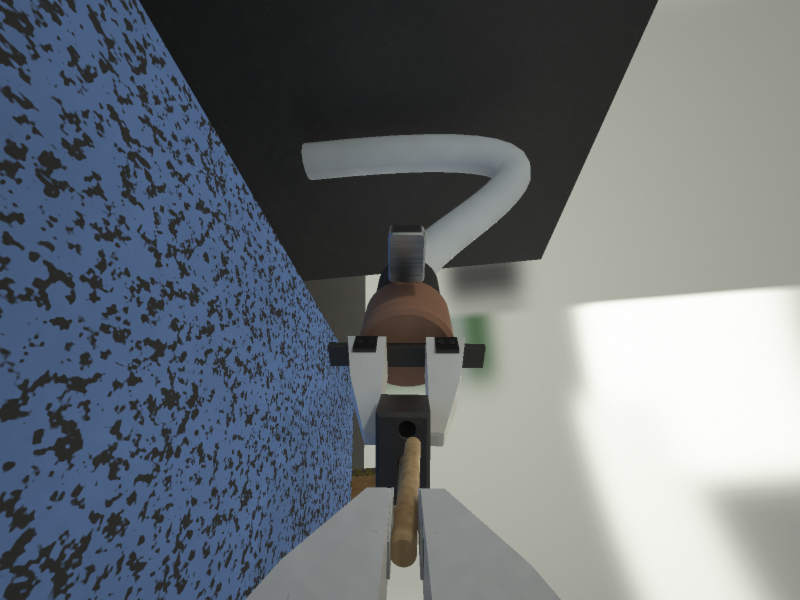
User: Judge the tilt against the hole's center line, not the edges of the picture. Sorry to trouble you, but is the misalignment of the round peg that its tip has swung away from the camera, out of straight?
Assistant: Yes

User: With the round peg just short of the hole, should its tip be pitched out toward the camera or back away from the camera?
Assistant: Out toward the camera

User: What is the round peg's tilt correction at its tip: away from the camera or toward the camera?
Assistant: The tip needs 2° toward the camera.

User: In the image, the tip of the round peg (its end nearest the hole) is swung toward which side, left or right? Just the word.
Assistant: right

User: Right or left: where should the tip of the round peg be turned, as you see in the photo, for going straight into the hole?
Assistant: left

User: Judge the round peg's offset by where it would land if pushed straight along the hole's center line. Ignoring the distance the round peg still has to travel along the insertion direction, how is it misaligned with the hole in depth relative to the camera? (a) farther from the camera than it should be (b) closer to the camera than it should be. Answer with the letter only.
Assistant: a

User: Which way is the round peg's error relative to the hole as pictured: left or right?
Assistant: Right

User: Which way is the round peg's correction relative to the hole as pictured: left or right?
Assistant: Left
